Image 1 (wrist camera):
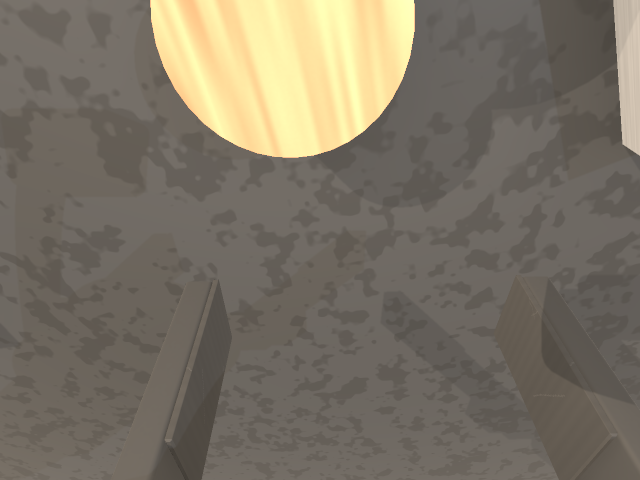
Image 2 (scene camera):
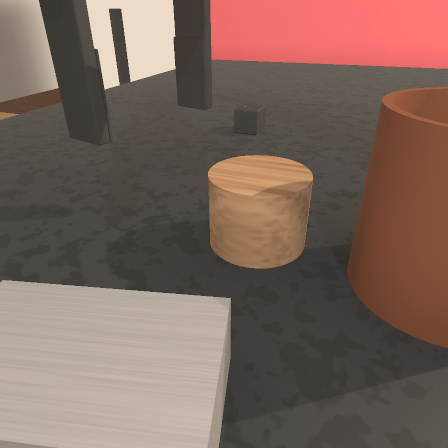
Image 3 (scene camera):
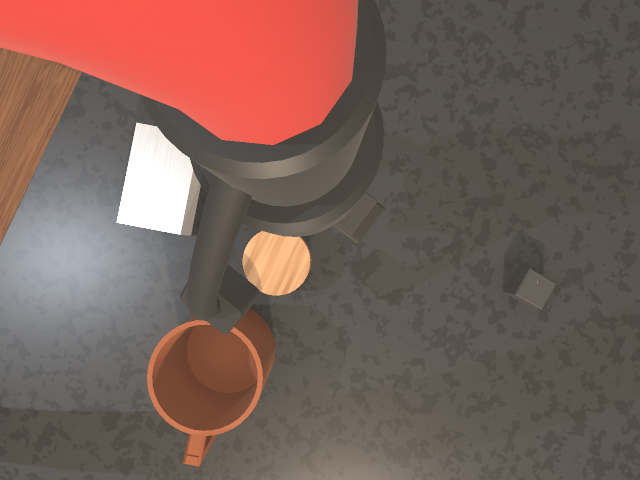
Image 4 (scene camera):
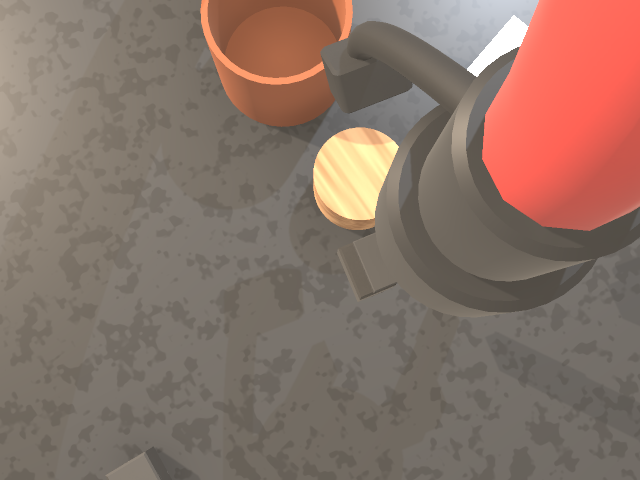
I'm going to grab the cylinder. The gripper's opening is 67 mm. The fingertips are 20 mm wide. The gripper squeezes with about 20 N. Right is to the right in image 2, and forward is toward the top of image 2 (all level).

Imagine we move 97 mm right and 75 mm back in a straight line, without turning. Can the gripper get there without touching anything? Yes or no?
No
